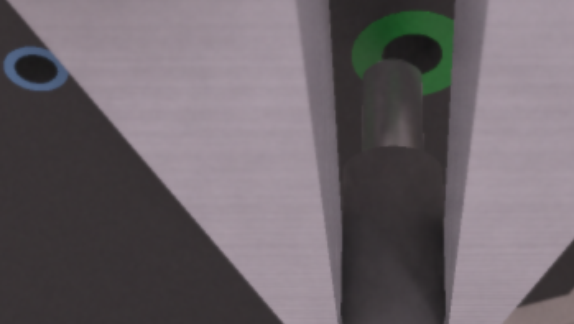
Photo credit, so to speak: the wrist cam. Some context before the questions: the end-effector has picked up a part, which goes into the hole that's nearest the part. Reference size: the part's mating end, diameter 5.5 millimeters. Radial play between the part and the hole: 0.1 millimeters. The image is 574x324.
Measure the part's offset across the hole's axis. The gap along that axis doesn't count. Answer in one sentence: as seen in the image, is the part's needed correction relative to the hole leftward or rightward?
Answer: Its needed correction is rightward.
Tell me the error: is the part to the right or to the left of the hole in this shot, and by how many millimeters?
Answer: To the left, 1.9 millimeters
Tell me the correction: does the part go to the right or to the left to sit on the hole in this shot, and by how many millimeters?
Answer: To the right, 1.9 millimeters
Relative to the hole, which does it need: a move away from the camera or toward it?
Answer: away
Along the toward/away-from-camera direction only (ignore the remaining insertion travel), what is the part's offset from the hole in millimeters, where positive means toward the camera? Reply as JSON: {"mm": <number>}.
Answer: {"mm": 0.7}
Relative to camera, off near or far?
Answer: Near
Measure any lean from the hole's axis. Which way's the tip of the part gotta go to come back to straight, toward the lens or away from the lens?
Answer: Away
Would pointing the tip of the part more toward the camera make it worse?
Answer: Yes
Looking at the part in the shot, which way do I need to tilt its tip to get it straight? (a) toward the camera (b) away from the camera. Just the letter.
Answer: b
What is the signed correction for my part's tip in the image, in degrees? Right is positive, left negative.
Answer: -2.7°
